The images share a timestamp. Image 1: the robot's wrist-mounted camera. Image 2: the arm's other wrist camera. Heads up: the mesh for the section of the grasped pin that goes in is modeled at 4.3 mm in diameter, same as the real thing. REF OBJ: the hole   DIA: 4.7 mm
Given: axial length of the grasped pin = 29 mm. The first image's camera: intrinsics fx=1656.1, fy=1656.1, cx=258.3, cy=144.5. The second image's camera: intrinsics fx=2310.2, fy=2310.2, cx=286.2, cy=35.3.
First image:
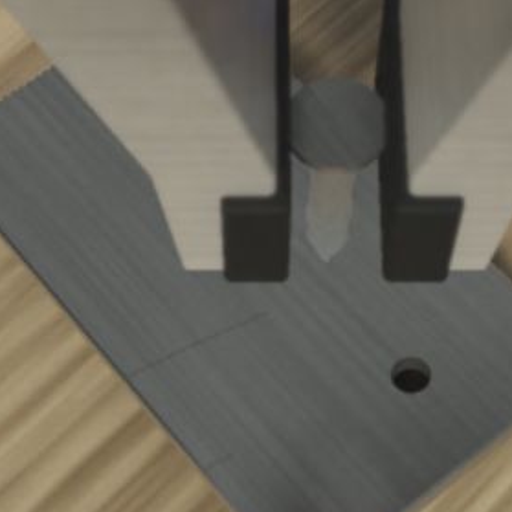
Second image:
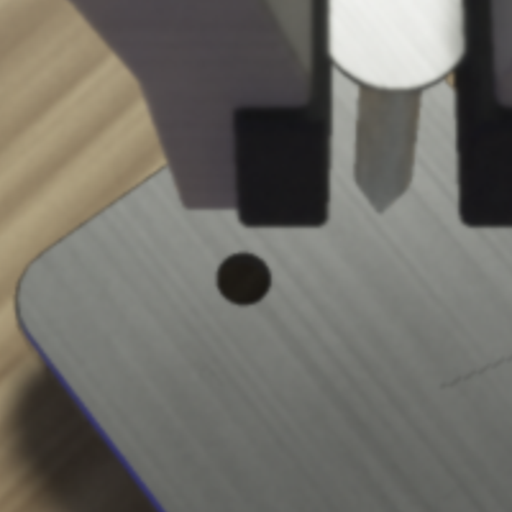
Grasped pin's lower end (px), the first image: [325, 258]
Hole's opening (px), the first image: [410, 374]
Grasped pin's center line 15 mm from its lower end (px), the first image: [330, 193]
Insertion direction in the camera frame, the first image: [0.08, 0.57, 0.82]
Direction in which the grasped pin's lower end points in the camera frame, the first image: [0.00, 0.48, 0.87]
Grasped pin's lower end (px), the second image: [380, 210]
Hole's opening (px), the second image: [243, 278]
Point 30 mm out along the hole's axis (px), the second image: [271, 156]
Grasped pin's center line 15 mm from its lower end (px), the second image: [387, 119]
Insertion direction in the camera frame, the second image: [-0.08, 0.39, 0.92]
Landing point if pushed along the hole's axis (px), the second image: [345, 302]
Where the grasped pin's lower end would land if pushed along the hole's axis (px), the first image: [335, 363]

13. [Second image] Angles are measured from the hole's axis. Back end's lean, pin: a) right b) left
b

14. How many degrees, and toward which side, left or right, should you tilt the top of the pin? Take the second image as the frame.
6 degrees, right

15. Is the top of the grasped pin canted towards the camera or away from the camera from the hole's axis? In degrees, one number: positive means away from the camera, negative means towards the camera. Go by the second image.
4

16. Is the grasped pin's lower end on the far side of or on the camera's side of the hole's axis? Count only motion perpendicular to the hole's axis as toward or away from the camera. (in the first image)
Far side

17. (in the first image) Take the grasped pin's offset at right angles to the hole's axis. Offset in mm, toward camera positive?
-2 mm
